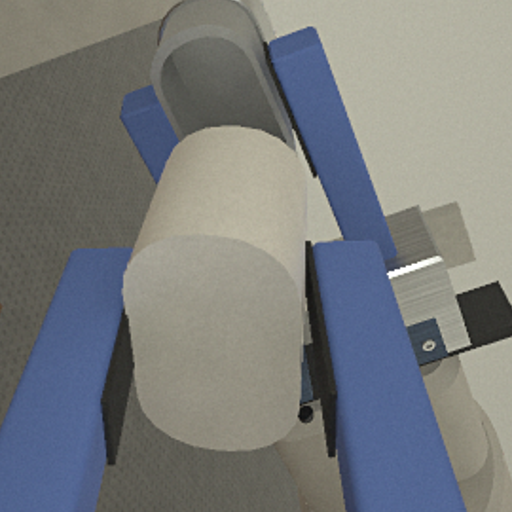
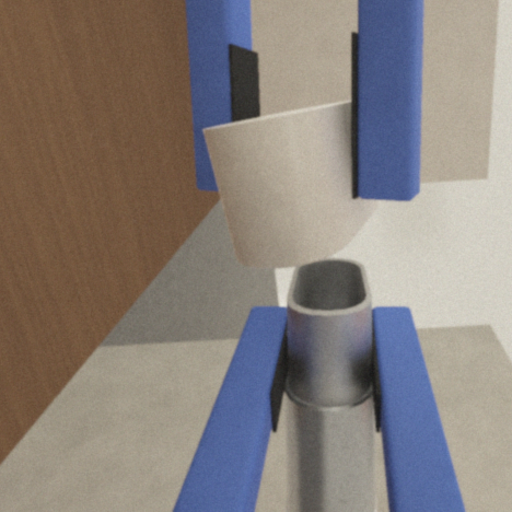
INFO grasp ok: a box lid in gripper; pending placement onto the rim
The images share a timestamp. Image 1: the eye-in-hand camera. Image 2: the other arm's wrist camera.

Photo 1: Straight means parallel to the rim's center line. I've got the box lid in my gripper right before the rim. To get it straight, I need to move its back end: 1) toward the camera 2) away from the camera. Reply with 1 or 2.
1
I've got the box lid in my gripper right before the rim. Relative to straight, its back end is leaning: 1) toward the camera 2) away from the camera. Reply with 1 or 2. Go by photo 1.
2
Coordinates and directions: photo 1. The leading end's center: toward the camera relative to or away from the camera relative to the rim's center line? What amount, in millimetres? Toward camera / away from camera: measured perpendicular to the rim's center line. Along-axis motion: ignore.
Away, 15 mm
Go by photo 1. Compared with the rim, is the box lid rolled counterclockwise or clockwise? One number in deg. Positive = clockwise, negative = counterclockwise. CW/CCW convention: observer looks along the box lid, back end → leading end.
22
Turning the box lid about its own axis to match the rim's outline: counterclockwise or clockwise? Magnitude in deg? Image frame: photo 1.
Counterclockwise, 22 deg
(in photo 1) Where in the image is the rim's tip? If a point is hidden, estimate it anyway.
(225, 118)
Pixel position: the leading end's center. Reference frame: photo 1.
(237, 229)
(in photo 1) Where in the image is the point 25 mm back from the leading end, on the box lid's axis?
(218, 329)
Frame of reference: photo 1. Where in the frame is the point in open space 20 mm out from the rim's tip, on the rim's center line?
(223, 160)
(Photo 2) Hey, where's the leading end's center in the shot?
(315, 226)
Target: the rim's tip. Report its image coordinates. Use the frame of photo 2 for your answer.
(329, 281)
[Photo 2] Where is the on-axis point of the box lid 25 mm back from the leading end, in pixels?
(296, 131)
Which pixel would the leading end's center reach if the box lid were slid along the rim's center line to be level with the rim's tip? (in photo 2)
(317, 302)
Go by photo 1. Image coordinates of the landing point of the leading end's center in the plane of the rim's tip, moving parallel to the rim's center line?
(238, 178)
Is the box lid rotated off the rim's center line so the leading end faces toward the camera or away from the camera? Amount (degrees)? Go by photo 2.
Away, 5 deg
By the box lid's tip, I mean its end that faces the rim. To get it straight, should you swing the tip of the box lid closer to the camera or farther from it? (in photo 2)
closer
